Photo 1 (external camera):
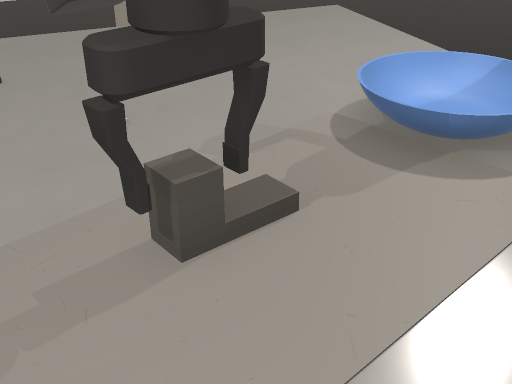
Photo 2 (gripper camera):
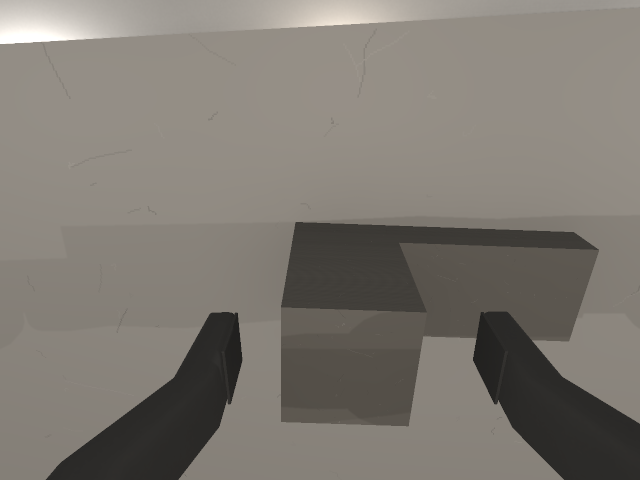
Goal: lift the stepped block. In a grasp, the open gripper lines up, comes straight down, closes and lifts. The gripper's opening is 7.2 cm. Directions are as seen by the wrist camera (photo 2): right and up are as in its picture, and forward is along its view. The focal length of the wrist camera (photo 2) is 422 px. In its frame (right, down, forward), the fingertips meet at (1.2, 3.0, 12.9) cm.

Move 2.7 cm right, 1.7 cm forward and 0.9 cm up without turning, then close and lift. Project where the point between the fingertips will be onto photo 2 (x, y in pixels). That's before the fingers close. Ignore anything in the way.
(433, 299)

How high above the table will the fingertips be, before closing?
2.3 cm

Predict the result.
A finger hits the stepped block on the way in.

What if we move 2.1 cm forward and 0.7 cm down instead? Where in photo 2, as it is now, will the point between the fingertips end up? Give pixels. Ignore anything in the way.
(352, 343)

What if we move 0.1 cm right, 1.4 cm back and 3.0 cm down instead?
(366, 457)
